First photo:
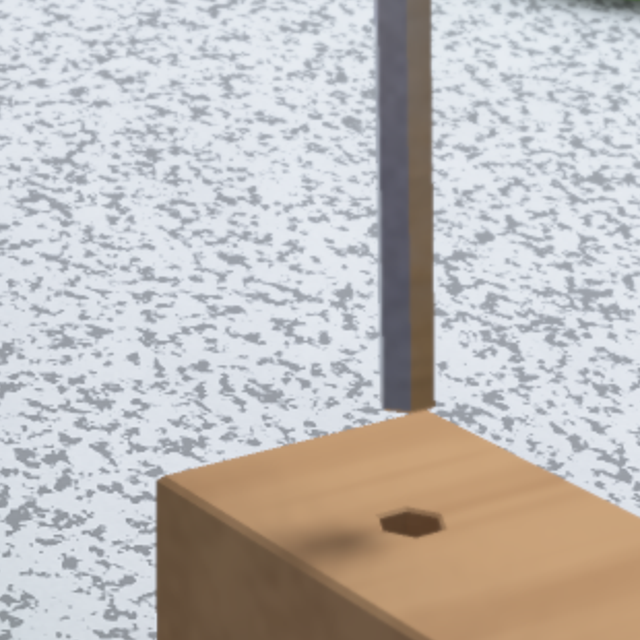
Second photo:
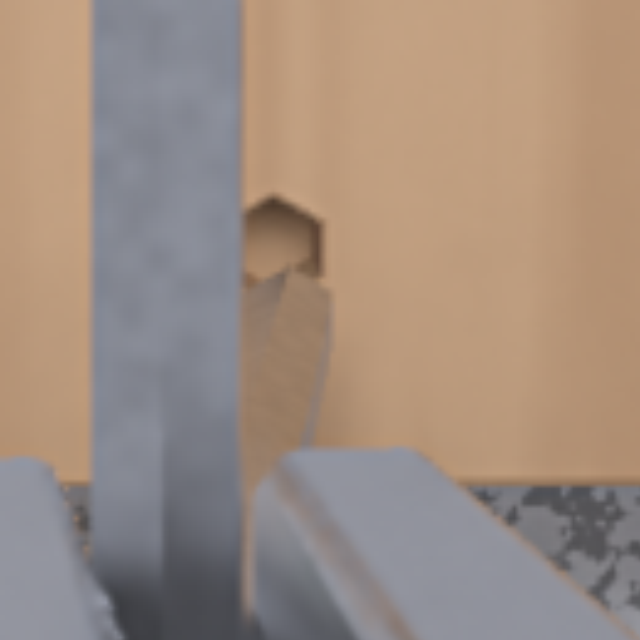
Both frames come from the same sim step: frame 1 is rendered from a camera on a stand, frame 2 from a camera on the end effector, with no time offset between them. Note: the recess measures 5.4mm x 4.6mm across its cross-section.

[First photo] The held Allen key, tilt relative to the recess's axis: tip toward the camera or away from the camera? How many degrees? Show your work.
Tip at (407,407)
20 mm back along its center line: (404,150)
If it were straight, that would be at (416,157)
The difference has a component of 9.4 px away from the camera
At about 3.72 px/mm, that's 9.4 / 3.72 = 2.5 mm
Its tail end leans asin(2.5 / 20) = 7° that way, so its tip points toward the camera
Final answer: Toward, 7 degrees
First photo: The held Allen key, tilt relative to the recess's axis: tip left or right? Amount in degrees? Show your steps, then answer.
Tip at (407,407)
20 mm back along its center line: (404,150)
If it were straight, that would be at (416,157)
The difference has a component of 12.6 px left
At about 13.51 px/mm, that's 12.6 / 13.51 = 0.9 mm
Its tail end leans asin(0.9 / 20) = 3° that way, so its tip points right
Final answer: Right, 3 degrees
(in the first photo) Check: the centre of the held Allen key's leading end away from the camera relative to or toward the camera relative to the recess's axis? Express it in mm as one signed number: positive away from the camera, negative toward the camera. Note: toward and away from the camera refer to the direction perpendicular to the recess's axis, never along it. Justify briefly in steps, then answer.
The first photo: tip at (407,407), recess at (410,522)
The second photo: tip at (289,314), recess at (273,252)
Let g be the gap along the axis, d the offset away from the first photo's camera, and s the offset to the right in the first photo
s ≈ -0.6 mm
In the first photo it looks 8.8 mm out along the axis: 0.91 g + 0.41 d = 8.8
In the second photo it looks 2.9 mm out along the axis: 0.22 g - 0.83 d - 0.52 s = 2.9
Solving: g = 9.9 mm, d = -0.5 mm
Final answer: -0.5
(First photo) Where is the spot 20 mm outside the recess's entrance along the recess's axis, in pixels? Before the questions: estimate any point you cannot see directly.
(420,281)
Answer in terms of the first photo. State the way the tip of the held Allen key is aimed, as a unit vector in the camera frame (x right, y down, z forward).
[0.05, 0.97, 0.23]
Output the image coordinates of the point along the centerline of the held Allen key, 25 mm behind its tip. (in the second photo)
(258,432)
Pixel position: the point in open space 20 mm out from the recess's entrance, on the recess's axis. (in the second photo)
(309,350)
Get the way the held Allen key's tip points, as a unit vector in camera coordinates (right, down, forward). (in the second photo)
[0.22, -0.14, 0.97]
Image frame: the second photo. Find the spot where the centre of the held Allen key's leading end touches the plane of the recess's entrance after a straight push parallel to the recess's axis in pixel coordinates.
(273,268)
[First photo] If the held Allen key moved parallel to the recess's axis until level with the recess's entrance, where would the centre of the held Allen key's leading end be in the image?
(403,524)
